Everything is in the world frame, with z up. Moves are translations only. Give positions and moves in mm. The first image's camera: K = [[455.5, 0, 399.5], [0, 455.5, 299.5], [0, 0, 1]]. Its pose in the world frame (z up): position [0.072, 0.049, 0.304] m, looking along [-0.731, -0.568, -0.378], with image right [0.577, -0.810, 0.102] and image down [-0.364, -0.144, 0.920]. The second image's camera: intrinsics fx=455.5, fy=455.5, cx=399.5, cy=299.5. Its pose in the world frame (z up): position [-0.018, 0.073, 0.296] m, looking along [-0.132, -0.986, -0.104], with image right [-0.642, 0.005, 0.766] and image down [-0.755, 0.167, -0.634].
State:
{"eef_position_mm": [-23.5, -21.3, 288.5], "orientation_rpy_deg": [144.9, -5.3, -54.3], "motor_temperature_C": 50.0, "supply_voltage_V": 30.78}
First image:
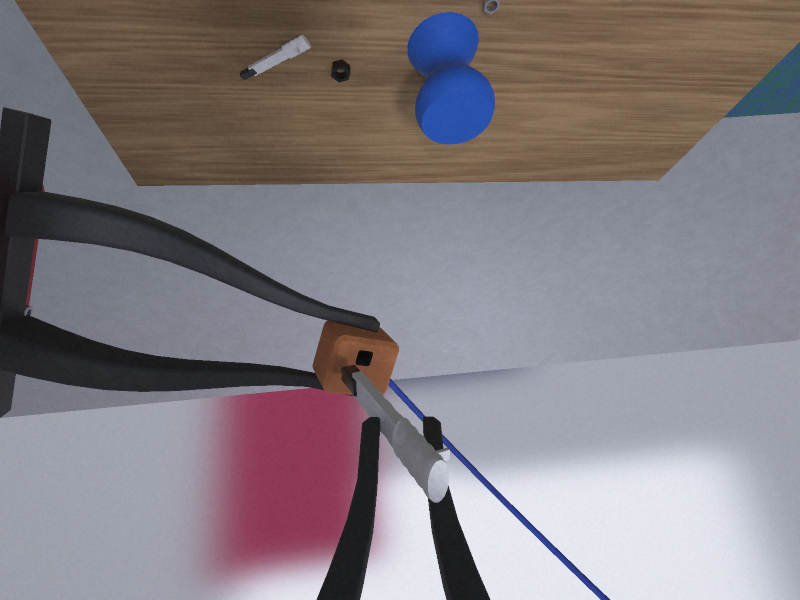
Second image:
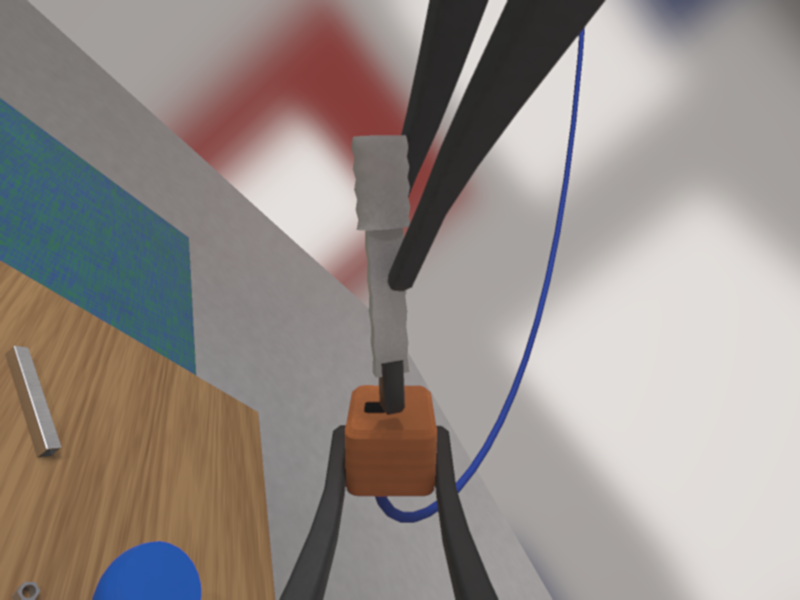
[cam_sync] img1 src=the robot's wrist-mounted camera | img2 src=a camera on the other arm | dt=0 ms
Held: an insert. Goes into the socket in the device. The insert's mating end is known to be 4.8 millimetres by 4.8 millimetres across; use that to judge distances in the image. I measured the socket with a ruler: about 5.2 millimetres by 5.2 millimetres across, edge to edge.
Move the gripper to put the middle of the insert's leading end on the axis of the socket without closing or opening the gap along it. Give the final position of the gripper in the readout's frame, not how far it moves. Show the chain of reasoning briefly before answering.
Now at [-23.5, -21.3, 288.5]
Move by [3.2, -5.3, -2.6]
x: -23.5 + 3.2 = -20.3
y: -21.3 - 5.3 = -26.6
z: 288.5 - 2.6 = 285.9
=> [-20.3, -26.6, 285.9]
